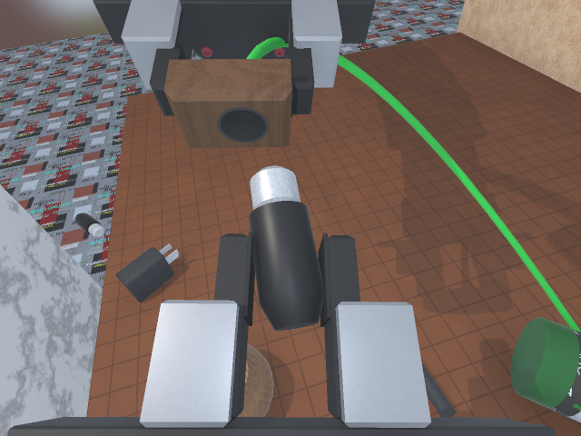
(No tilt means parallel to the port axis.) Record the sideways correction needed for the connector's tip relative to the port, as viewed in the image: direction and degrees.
Right, 7.3°
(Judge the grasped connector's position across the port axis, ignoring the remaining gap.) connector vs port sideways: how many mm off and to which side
10 mm, right
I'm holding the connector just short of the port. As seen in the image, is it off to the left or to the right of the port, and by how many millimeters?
To the right, 10 mm
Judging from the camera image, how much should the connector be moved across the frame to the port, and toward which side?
10 mm toward the left
